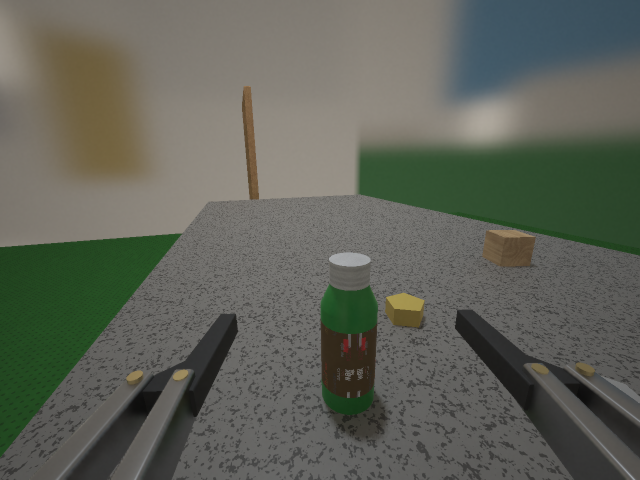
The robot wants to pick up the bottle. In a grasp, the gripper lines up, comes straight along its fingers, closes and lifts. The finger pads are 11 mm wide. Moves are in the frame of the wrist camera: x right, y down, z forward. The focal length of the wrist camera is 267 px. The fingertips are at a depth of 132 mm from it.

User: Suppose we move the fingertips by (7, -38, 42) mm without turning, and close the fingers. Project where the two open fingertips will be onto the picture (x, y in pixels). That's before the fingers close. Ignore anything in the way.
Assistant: (268, 245) and (433, 242)

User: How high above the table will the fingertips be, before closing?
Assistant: 123 mm

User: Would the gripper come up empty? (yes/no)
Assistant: yes
